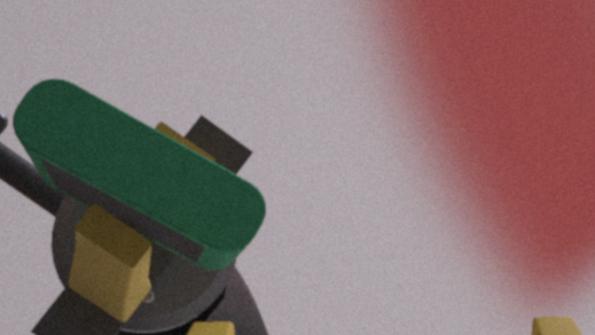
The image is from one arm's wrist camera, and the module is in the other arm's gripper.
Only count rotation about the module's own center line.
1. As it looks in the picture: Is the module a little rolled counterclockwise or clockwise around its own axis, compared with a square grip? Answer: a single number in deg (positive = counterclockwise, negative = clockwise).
6.4
